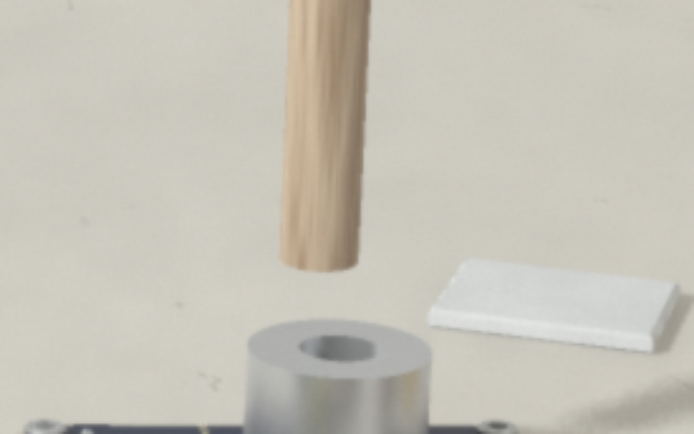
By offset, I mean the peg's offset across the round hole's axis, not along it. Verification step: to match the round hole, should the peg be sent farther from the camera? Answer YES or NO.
NO
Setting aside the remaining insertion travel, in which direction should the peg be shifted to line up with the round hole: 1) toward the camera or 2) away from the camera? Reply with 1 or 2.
1
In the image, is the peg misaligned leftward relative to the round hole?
Yes
